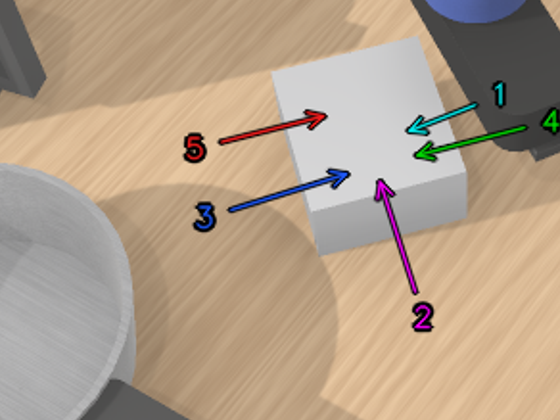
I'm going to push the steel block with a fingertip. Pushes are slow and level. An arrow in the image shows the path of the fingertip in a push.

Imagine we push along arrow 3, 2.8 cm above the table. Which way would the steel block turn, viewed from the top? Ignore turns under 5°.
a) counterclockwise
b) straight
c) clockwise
a
